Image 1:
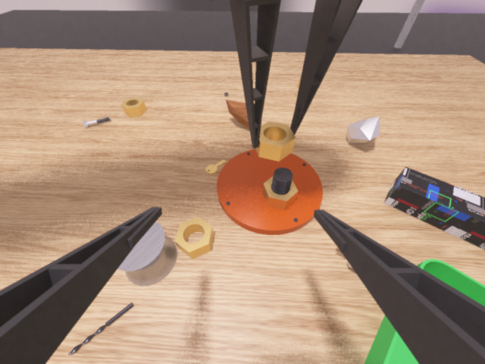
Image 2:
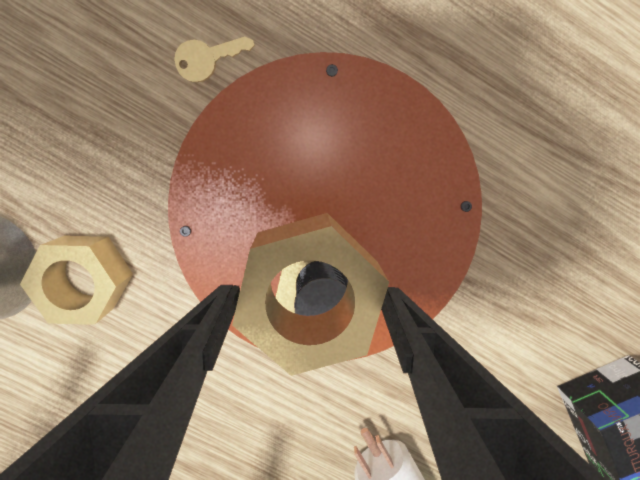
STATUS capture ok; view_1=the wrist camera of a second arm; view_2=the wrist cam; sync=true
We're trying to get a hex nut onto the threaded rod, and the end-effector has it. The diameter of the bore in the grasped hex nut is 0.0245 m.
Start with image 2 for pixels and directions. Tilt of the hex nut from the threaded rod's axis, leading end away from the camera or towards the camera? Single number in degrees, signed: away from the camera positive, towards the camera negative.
-1
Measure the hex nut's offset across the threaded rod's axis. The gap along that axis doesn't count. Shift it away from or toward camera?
Away
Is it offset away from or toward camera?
Toward
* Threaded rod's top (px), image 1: (283, 174)
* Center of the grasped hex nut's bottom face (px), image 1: (272, 148)
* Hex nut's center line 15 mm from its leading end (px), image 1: (274, 137)
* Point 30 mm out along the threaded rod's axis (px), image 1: (287, 155)
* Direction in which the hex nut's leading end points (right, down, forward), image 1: [-0.02, 0.65, 0.76]
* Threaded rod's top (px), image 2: (324, 307)
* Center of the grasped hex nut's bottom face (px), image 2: (309, 279)
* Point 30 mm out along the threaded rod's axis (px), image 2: (327, 342)
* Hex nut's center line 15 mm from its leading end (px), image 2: (310, 296)
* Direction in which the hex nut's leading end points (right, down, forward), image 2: [-0.03, -0.21, 0.98]
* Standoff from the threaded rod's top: 27 mm
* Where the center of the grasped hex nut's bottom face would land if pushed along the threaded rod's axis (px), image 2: (309, 257)
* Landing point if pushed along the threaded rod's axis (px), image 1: (270, 164)
